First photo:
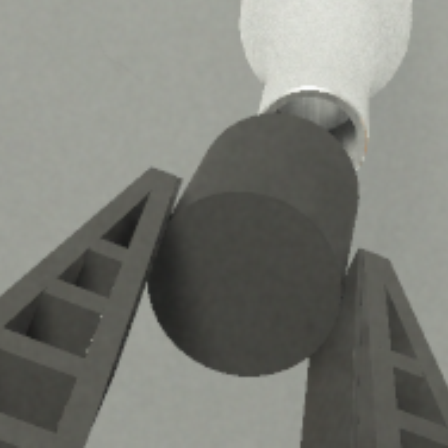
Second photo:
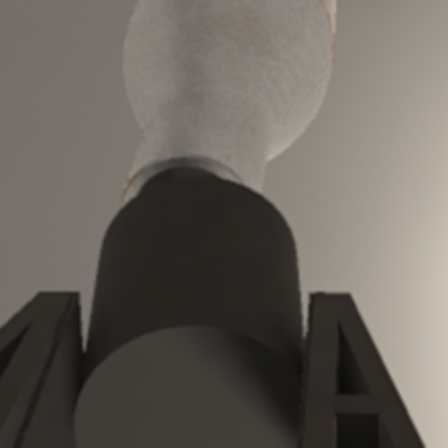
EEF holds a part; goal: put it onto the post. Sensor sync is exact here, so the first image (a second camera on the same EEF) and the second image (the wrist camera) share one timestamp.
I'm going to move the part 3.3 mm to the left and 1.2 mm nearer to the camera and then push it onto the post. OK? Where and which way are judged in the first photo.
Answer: No. That move goes the wrong way. Tilt the part's back end 4° to the right and 5° further from the camera, pivoting on its leading end. Move the part 3.3 mm to the right and 1.2 mm nearer to the camera. Then push it straight on.
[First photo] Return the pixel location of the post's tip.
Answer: [310, 140]
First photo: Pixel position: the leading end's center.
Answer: [278, 190]
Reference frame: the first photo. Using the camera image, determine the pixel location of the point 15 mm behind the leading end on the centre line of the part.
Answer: [259, 241]
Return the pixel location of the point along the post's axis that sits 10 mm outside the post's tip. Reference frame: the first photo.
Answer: [306, 174]
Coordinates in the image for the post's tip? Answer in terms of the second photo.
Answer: [187, 217]
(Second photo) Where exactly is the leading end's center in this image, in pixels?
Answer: [198, 261]
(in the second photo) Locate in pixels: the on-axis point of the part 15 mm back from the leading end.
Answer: [196, 351]
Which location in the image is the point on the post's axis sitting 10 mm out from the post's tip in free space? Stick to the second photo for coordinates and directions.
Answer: [176, 262]
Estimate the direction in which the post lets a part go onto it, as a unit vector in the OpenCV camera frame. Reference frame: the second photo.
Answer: [0.04, -0.26, 0.96]
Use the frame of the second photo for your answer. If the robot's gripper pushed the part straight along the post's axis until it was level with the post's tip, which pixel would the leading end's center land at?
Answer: [211, 202]
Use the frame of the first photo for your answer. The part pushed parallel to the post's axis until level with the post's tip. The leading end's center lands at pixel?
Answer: [286, 144]
